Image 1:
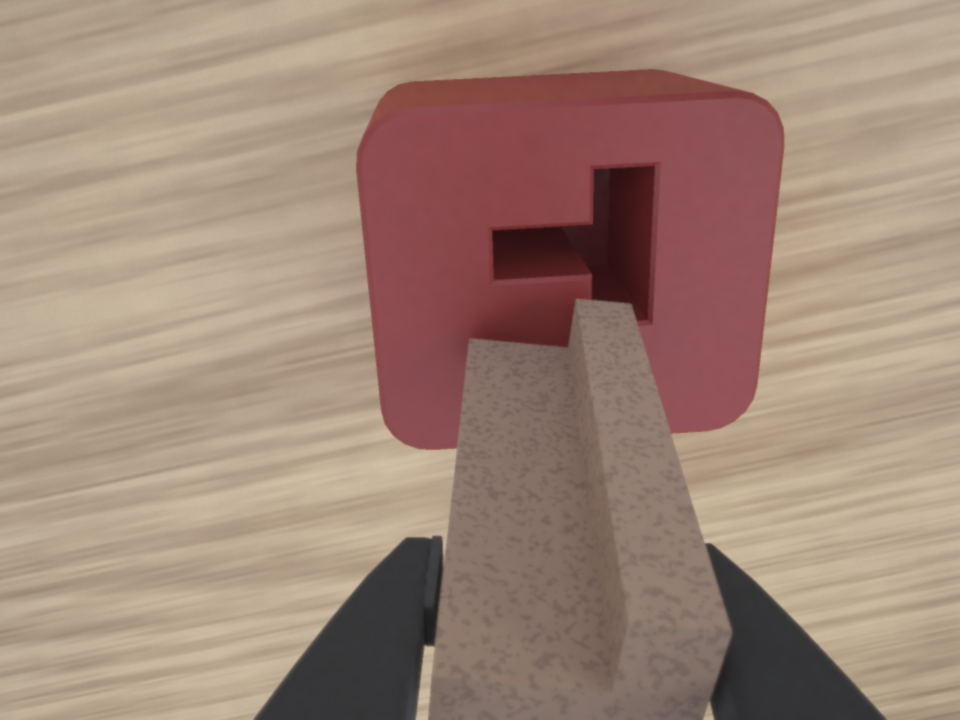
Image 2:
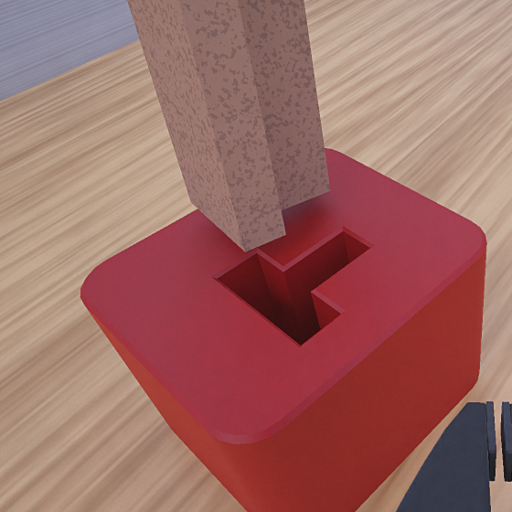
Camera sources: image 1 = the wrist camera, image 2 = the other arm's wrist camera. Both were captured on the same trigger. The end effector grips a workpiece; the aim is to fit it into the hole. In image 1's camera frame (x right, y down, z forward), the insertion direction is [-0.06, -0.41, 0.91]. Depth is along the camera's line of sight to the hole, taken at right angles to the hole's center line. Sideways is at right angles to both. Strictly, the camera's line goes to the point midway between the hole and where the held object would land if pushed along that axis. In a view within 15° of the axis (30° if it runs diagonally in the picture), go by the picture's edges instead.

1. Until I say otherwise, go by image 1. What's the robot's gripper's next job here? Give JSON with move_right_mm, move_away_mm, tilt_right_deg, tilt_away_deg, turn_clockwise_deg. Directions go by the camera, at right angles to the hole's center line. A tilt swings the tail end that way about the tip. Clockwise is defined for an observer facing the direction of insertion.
{"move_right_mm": 16.8, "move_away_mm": -19.8, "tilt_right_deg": 7, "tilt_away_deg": -2, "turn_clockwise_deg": -7}

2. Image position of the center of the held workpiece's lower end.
(542, 365)

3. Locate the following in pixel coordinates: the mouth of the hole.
(573, 252)

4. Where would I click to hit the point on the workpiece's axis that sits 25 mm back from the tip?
(546, 425)

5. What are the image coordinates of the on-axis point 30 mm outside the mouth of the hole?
(600, 296)

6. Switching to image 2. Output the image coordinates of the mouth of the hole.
(308, 270)

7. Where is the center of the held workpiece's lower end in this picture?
(271, 204)

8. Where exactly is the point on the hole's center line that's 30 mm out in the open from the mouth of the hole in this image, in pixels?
(286, 182)

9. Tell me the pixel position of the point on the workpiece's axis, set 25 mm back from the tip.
(254, 124)

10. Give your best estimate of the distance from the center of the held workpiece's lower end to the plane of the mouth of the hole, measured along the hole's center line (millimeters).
6 mm

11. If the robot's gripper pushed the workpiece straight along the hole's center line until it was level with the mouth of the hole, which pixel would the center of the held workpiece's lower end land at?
(276, 219)

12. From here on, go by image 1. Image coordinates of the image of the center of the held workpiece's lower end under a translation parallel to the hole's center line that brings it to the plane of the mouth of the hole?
(539, 355)
